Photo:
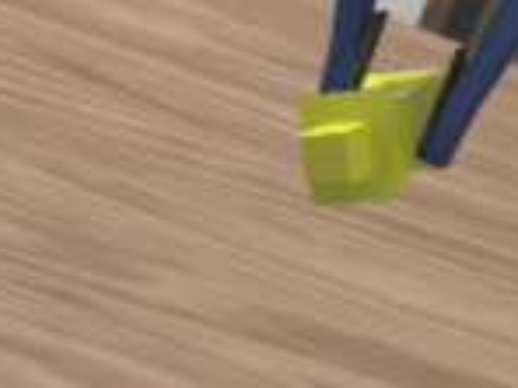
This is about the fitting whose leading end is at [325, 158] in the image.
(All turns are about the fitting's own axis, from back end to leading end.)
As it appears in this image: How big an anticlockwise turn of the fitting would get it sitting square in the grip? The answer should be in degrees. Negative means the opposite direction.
-29
